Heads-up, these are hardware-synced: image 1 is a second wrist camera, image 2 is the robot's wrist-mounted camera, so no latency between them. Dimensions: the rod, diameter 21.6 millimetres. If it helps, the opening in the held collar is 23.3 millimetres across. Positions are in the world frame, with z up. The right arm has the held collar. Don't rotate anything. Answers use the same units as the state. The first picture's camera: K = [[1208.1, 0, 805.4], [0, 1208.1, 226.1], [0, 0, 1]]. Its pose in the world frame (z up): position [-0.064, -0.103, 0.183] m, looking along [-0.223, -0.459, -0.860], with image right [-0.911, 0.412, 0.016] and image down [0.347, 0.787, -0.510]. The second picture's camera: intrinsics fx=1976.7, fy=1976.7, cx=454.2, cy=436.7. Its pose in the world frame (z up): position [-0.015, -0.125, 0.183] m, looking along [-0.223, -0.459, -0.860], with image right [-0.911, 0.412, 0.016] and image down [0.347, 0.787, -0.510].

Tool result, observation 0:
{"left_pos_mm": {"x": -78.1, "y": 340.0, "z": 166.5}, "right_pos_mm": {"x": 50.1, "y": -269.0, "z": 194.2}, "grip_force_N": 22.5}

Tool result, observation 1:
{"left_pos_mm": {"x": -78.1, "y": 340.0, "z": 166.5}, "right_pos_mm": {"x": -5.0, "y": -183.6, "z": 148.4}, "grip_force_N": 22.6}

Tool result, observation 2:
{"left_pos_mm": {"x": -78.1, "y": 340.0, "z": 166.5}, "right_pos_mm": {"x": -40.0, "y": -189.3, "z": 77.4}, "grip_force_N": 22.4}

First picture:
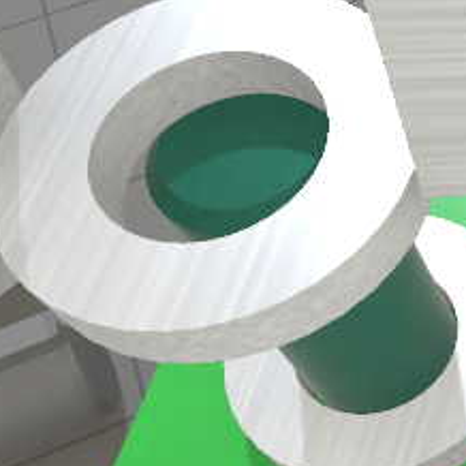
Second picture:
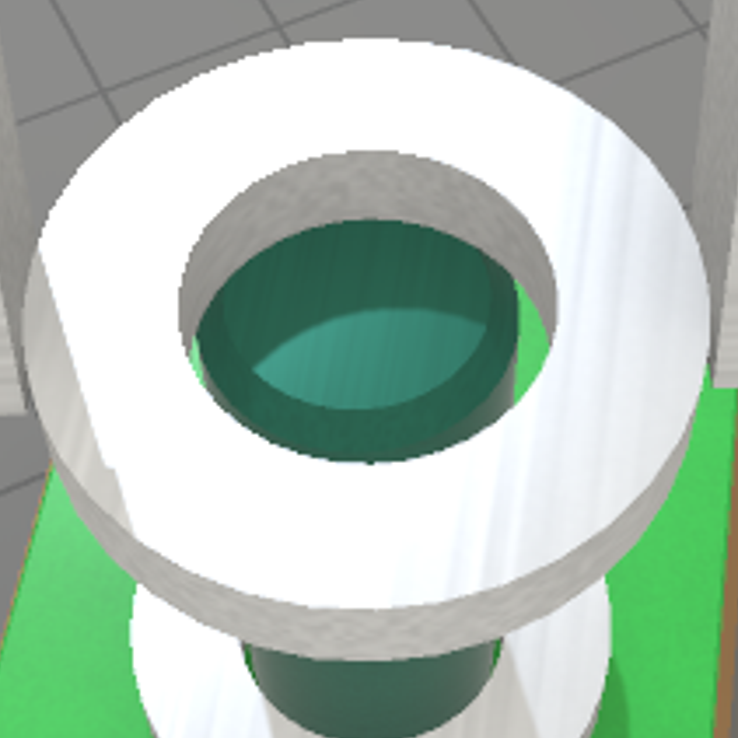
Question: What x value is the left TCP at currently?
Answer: -78.1 mm
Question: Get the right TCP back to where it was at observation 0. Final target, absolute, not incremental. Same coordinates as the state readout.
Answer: {"x": 50.1, "y": -269.0, "z": 194.2}
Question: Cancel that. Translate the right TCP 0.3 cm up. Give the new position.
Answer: {"x": -40.0, "y": -189.3, "z": 80.4}
